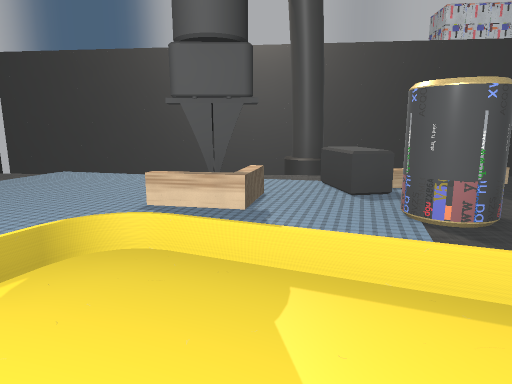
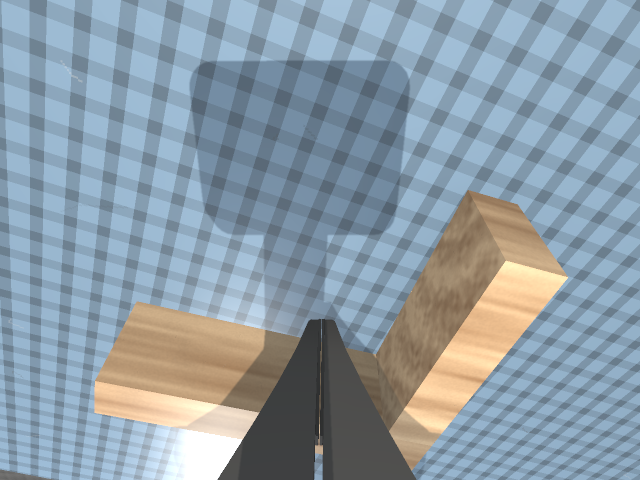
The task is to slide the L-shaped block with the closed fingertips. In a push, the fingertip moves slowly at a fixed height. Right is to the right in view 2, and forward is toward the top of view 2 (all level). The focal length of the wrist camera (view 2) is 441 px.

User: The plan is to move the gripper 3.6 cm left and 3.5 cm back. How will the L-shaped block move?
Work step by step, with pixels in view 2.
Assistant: The push goes from [321, 323] to [214, 397].
In view 2, it goes mostly left.
The center of mass is at [340, 362]. Projected to the push's height, it's at [340, 370].
The push's line passes above the center of mass.
Pushing left, above the center of mass, turns it counterclockwise.
Answer: It slides, and turns counterclockwise by about 15° (seen from above).
